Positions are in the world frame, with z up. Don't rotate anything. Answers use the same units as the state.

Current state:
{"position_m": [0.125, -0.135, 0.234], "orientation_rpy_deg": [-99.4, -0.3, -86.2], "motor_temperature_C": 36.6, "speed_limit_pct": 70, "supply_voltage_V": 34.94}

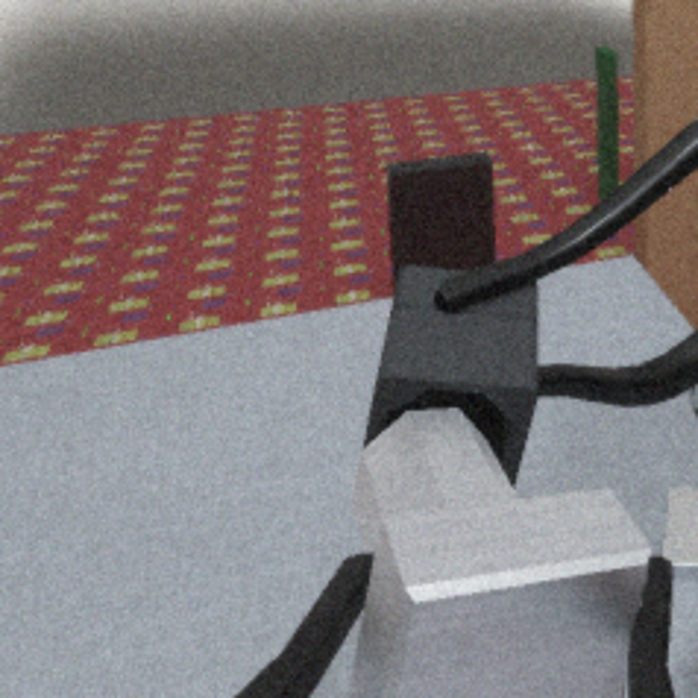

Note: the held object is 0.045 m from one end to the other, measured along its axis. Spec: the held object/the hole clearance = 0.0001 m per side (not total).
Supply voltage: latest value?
34.94 V

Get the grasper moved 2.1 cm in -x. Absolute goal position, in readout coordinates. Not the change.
[0.104, -0.135, 0.234]
